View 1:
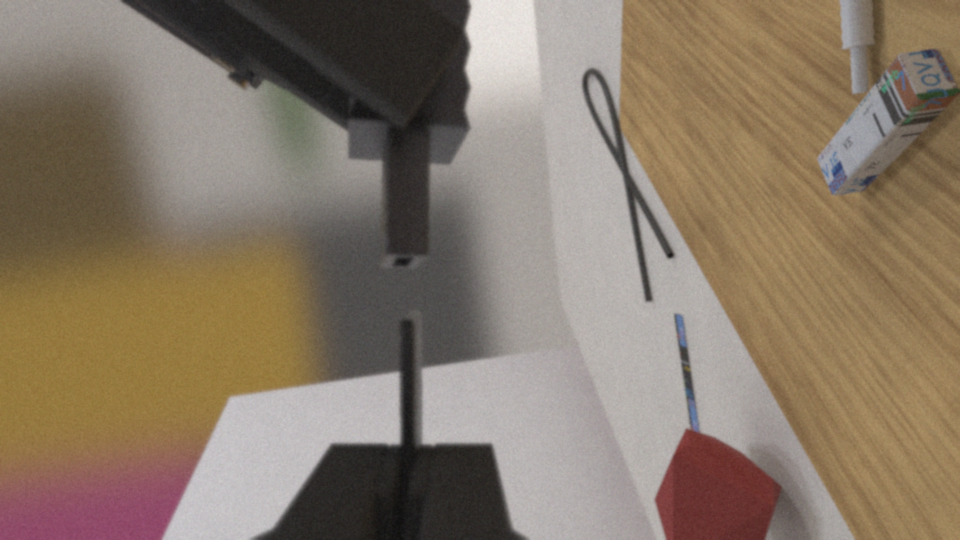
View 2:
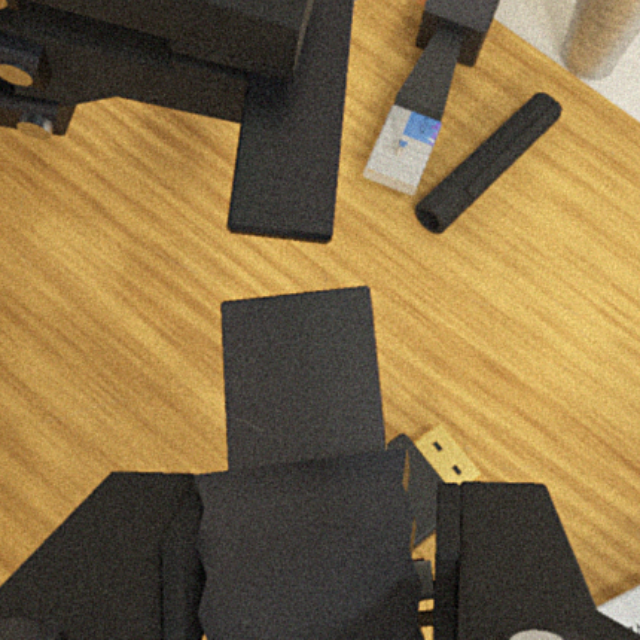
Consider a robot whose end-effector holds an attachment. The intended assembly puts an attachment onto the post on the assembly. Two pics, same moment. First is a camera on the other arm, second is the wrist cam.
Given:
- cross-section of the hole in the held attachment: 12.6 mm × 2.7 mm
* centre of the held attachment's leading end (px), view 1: [402, 262]
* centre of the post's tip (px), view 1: [411, 314]
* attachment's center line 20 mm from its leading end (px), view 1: [404, 138]
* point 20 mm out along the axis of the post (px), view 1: [410, 183]
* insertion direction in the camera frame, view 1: [0.00, 1.00, 0.05]
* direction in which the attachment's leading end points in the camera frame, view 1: [-0.01, 0.99, -0.11]
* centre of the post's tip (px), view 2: [279, 237]
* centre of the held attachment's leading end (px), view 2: [298, 300]
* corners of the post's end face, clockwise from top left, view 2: [230, 229], [327, 240], [326, 244], [230, 233]
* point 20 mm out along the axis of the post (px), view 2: [259, 408]
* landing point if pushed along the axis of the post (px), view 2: [305, 235]
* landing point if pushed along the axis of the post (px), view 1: [402, 312]

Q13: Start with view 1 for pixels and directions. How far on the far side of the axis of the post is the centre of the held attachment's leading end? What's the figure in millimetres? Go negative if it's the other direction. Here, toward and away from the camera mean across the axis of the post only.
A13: 3.0

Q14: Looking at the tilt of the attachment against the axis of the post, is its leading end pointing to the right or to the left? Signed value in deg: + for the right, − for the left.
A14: -1

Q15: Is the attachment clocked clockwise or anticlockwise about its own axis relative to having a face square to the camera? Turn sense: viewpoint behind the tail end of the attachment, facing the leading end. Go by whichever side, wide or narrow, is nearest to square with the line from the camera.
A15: anticlockwise

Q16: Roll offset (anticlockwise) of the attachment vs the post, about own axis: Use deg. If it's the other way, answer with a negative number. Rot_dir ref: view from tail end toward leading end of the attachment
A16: 11

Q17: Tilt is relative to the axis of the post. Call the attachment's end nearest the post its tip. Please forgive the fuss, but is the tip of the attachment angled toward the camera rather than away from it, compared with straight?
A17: Yes

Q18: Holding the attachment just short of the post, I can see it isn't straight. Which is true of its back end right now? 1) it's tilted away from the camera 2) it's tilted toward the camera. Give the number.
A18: 1
